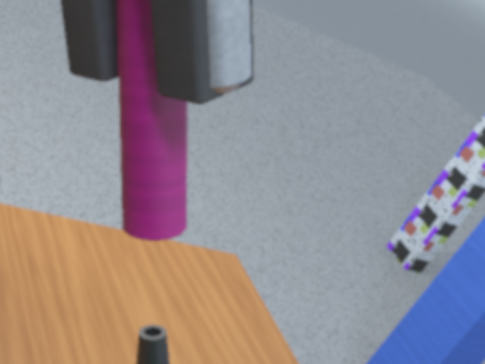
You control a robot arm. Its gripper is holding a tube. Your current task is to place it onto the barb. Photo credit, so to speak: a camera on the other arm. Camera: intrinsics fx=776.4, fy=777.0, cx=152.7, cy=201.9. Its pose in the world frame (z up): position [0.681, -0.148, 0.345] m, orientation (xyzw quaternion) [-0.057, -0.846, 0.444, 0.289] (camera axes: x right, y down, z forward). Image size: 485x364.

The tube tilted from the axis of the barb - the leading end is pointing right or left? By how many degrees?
0°
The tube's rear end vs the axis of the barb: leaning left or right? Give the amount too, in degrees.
0°
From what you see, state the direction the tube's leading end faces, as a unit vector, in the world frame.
[-0.35, 0.29, -0.89]
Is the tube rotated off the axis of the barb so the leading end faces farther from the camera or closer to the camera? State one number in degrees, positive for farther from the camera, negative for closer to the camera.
0
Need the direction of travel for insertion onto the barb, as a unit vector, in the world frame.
[-0.35, 0.29, -0.89]
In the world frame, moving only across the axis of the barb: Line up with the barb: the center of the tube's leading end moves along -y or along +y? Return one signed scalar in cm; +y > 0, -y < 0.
0.39
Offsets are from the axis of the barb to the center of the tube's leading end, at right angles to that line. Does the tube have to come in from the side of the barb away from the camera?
Yes
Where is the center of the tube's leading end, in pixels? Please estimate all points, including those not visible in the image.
x=154, y=228
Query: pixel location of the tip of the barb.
x=152, y=331
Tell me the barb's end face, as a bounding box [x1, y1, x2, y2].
[138, 324, 166, 339]
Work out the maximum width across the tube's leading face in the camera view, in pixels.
64
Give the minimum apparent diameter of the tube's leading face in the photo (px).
26
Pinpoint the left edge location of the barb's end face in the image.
x=138, y=331
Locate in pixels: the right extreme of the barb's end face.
x=166, y=331
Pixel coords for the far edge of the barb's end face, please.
x=152, y=324
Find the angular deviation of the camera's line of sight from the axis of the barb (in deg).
59
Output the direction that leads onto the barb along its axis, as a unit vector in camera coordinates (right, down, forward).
[0.00, 0.93, 0.37]
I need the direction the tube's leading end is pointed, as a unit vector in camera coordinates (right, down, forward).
[0.01, 0.93, 0.37]
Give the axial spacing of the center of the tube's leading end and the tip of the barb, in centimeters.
1.54
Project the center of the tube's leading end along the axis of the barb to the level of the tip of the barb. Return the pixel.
x=154, y=316
